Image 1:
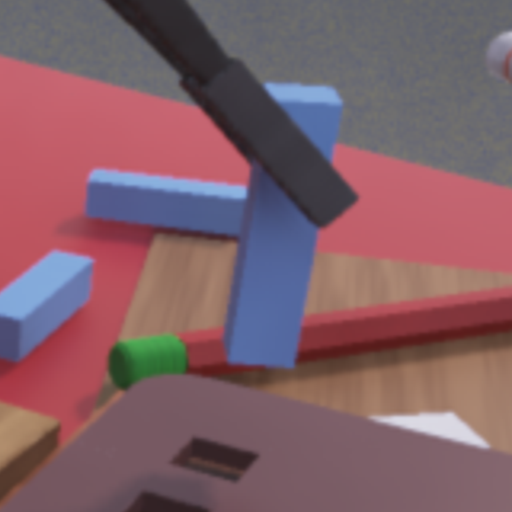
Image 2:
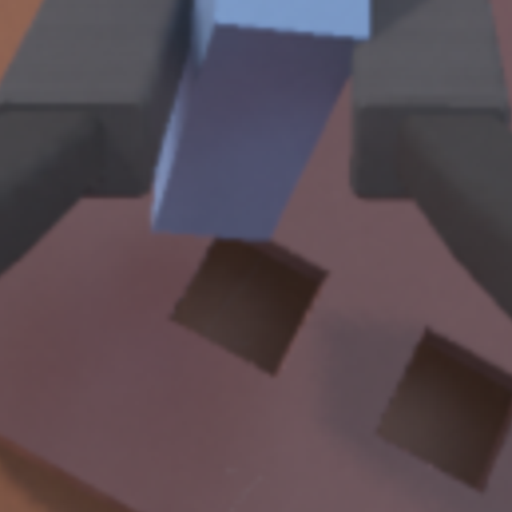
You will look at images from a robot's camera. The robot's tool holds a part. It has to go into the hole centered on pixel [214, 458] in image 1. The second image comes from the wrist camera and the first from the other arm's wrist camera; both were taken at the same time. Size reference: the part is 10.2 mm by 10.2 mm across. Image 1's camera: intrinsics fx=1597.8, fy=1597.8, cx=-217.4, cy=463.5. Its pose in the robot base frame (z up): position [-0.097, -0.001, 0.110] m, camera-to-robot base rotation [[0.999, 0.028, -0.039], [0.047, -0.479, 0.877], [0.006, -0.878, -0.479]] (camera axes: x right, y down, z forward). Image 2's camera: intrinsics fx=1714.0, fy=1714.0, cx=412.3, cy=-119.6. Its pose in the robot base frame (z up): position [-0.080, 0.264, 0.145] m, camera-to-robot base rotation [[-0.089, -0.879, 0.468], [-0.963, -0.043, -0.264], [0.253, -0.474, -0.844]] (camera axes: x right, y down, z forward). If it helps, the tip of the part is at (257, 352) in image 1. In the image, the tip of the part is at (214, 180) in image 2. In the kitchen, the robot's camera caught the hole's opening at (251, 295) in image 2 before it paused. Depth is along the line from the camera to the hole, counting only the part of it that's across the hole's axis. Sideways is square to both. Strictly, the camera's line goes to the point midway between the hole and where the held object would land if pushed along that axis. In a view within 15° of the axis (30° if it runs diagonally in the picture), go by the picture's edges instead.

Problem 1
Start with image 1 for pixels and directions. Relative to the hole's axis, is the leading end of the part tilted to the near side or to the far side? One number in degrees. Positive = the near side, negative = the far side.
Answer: 2
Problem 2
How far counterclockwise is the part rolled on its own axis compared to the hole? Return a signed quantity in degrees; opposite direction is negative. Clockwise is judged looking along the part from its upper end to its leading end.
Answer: 25
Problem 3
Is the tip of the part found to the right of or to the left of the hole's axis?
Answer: right
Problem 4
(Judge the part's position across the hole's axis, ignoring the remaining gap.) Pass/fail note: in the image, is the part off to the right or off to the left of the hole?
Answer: Off to the right
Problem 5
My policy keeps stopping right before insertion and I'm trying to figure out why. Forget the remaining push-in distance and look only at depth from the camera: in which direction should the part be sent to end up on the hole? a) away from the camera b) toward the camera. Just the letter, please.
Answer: b
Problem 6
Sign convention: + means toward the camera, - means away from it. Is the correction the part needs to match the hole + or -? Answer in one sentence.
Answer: The correction is +.
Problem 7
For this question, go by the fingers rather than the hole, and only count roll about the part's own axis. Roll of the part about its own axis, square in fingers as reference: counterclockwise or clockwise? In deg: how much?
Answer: 1° clockwise
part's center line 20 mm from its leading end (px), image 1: (277, 235)
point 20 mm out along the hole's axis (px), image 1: (231, 347)
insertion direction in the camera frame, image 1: [-0.01, 0.88, 0.48]
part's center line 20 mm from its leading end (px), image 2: (247, 91)
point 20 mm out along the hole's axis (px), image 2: (292, 232)
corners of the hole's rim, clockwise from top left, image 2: (227, 216), (329, 273), (276, 377), (170, 318)
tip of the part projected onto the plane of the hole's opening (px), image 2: (187, 236)
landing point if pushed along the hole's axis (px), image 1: (242, 442)
